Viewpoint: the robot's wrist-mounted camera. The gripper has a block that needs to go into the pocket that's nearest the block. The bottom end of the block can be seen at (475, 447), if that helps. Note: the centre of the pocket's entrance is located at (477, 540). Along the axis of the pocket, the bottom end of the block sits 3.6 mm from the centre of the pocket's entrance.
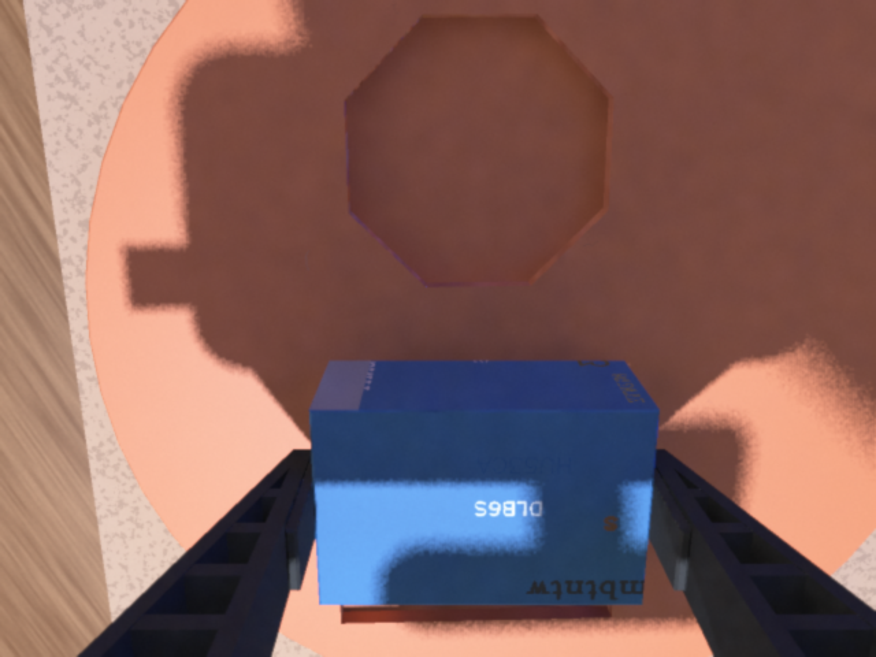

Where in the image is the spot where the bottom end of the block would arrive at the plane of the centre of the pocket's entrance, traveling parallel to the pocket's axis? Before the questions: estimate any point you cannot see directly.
(474, 439)
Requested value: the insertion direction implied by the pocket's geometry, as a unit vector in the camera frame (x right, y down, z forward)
[-0.02, -0.27, 0.96]
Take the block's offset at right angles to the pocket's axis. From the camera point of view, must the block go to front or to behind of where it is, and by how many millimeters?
To behind, 22 mm
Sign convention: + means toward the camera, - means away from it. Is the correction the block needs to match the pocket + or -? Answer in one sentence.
The correction is -.
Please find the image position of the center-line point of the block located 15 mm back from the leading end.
(479, 484)
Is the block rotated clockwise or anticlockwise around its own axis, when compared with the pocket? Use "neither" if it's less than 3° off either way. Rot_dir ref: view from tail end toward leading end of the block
neither
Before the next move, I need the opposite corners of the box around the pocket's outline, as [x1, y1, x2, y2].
[332, 452, 621, 623]
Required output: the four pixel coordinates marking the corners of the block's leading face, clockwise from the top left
(329, 359), (624, 359), (611, 529), (336, 529)
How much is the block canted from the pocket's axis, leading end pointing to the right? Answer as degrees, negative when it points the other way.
2
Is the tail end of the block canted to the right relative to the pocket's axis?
no
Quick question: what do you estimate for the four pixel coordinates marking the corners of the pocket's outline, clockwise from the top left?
(332, 457), (621, 452), (611, 617), (341, 623)
